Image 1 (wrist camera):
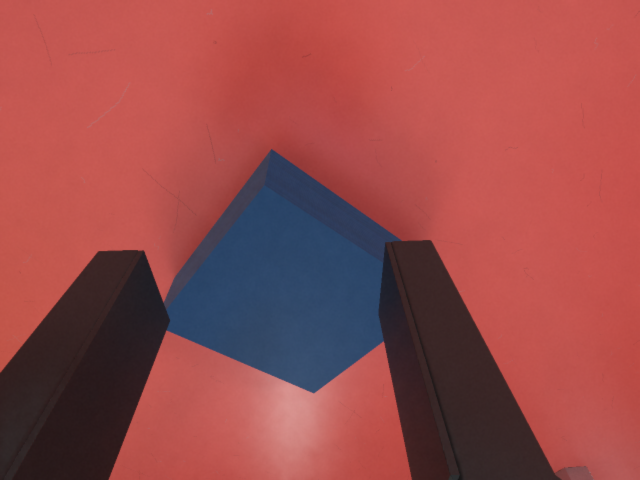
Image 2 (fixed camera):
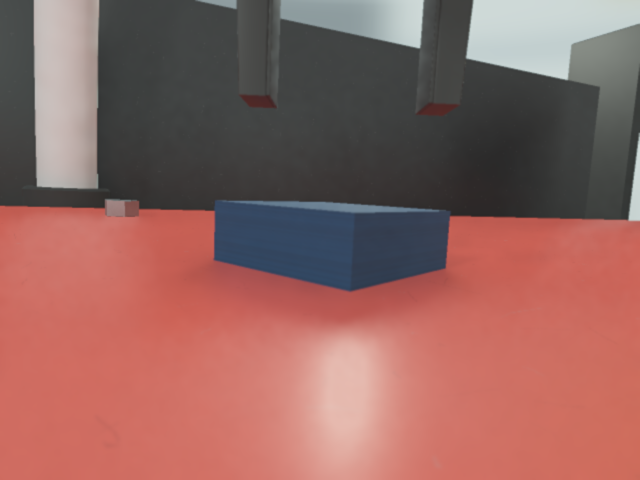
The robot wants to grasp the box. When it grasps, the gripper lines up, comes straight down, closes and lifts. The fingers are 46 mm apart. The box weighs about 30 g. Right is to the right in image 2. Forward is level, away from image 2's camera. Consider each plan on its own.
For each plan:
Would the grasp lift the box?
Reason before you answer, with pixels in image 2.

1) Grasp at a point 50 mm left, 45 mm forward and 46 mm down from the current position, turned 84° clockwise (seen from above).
Open fingertips: (224, 226) and (210, 237)
Their height above the table: 12 mm
Way in: clear.
The fingers overlap it by 13 mm from their tips.
They meet a corner or a slope.
That's too steep for friction to hold.
Answer: No.

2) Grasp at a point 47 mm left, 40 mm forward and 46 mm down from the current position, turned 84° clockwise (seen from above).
Open fingertips: (226, 228) and (212, 240)
Their height above the table: 11 mm
Way in: clear.
The fingers overlap it by 14 mm from their tips.
They meet a corner or a slope.
That's too steep for friction to hold.
Answer: No.
